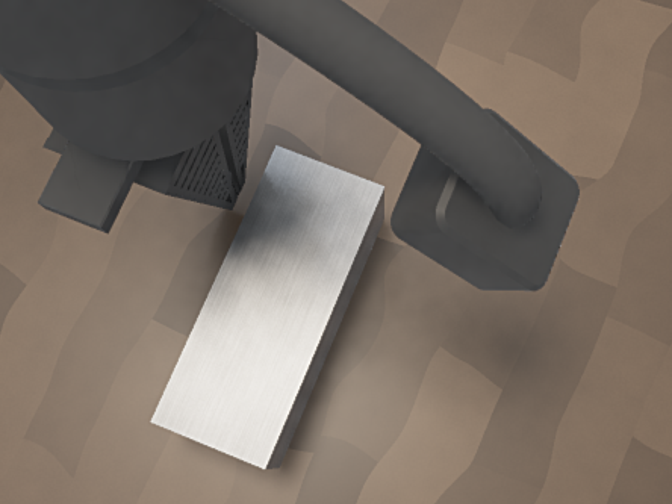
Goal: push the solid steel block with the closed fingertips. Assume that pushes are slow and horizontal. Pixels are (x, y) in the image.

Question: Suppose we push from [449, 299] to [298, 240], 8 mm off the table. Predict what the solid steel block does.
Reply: It slides, and turns counterclockwise by about 30° (seen from above).
